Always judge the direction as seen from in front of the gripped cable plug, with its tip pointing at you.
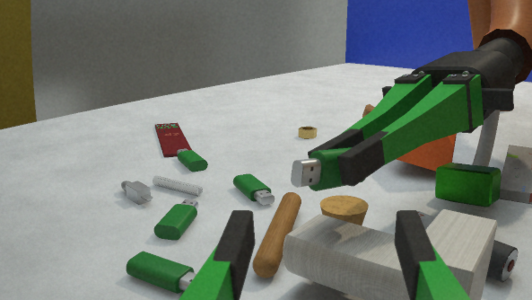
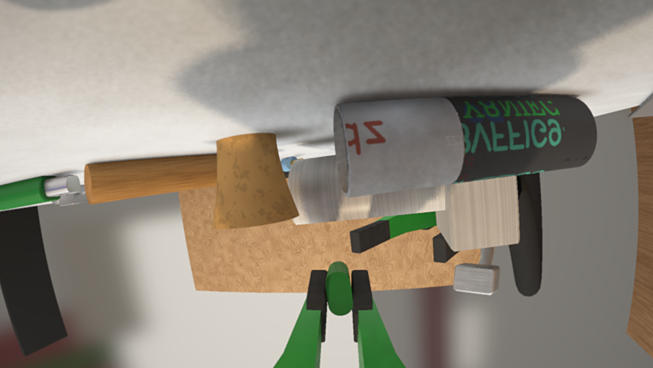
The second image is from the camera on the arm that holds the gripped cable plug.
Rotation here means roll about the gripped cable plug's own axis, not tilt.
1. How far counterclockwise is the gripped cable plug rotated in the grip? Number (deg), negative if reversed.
-7
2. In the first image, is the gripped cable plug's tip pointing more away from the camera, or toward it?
Toward
